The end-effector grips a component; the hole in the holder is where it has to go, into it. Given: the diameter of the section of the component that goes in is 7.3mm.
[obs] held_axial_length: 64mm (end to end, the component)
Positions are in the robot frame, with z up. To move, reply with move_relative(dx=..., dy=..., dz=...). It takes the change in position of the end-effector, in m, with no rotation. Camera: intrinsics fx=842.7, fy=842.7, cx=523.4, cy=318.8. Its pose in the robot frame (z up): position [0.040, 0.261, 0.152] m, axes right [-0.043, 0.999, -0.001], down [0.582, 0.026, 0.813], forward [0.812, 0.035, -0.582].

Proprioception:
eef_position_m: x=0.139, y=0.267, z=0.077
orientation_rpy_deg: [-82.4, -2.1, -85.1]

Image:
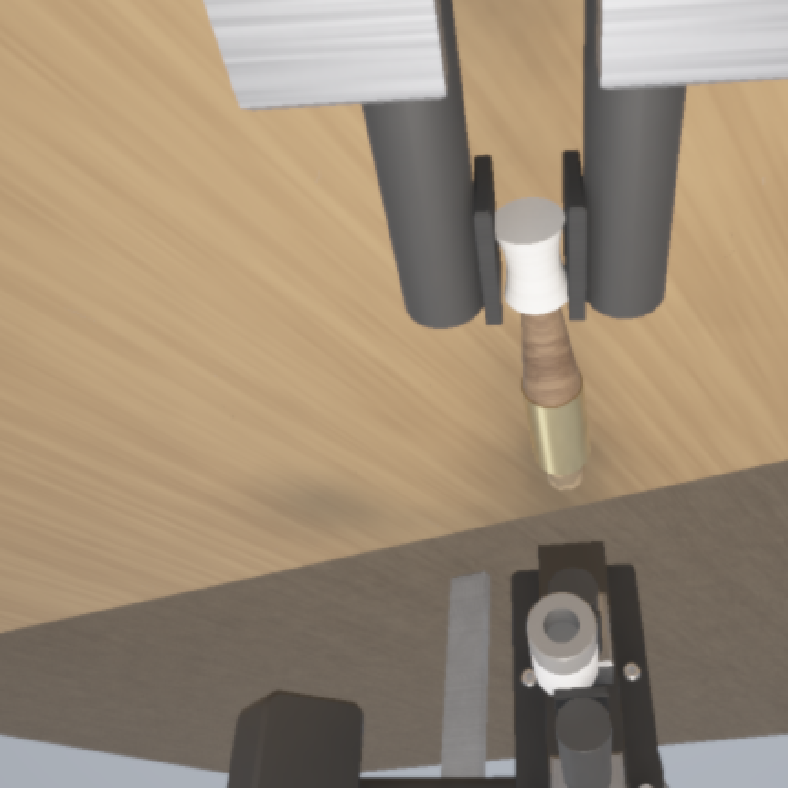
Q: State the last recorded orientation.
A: [-82.4, -2.1, -85.1]

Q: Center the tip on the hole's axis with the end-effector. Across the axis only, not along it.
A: move_relative(dx=-0.001, dy=-0.004, dz=0.008)

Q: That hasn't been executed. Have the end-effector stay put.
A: move_relative(dx=0.000, dy=0.000, dz=0.000)
